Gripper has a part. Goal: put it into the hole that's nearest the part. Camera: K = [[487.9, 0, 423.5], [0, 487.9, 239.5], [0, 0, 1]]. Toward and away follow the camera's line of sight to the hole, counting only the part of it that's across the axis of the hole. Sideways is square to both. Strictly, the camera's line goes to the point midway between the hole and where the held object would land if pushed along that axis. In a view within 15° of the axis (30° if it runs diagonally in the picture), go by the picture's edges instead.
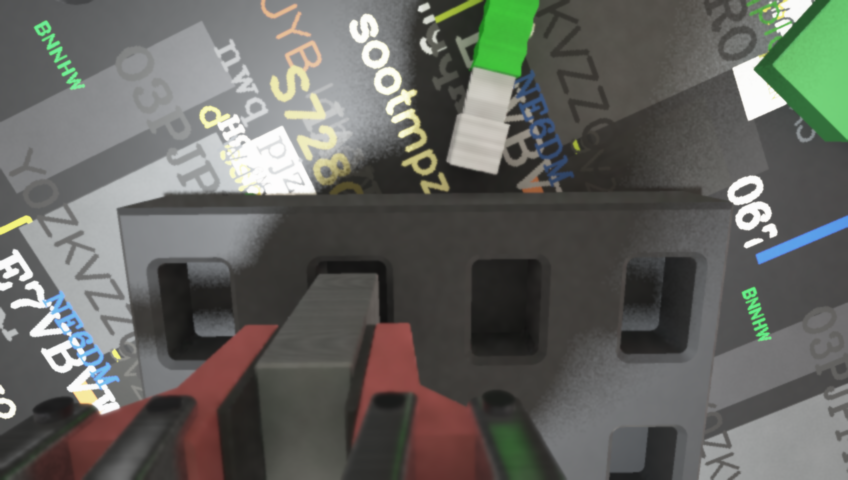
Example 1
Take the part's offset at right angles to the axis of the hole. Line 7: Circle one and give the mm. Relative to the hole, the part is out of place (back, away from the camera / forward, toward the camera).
Back, away from the camera, 1.4 mm

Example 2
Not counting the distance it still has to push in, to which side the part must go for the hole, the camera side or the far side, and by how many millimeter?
To the camera side, 1.4 mm.

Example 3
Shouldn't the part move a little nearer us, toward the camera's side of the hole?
Yes
